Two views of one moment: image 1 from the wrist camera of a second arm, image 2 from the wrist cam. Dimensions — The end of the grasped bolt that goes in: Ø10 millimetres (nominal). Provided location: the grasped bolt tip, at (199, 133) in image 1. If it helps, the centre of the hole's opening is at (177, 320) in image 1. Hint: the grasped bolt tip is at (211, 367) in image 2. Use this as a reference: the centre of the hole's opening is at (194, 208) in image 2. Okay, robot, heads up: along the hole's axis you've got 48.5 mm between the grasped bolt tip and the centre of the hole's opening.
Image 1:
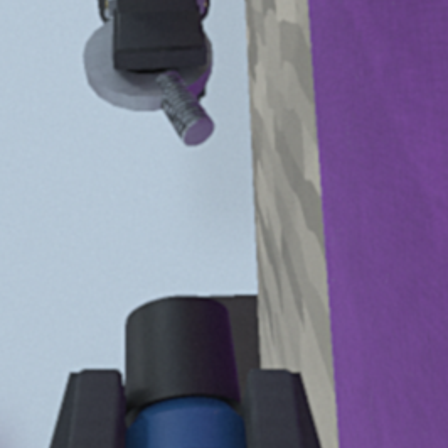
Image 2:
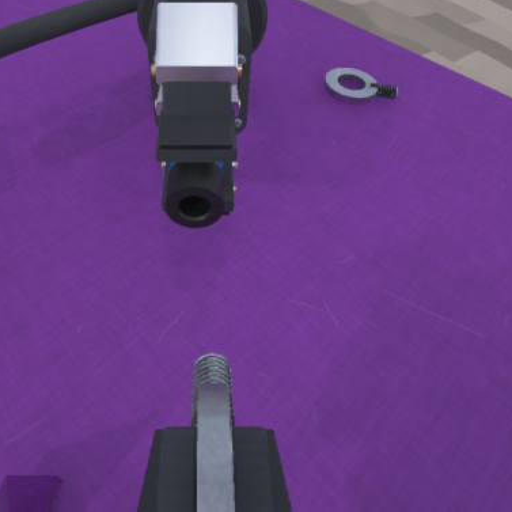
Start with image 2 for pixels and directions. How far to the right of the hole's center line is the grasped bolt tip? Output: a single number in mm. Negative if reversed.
6
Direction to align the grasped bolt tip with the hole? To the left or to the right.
left
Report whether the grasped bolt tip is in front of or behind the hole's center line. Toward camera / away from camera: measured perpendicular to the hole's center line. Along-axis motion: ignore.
behind
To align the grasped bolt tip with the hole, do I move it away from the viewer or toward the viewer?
toward
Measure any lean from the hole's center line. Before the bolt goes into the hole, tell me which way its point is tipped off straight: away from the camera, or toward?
Away
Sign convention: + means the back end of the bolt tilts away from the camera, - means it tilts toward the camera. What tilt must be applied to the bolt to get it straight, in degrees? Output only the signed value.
+22
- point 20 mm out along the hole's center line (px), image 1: (170, 223)
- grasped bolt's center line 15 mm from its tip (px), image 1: (174, 96)
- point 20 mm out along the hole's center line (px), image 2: (192, 257)
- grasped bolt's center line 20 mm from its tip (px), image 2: (213, 436)
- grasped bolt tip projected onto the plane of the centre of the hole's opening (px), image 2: (211, 226)
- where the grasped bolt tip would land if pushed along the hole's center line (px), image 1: (224, 330)
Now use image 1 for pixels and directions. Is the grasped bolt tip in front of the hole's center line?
no
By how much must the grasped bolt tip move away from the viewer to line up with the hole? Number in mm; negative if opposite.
-6
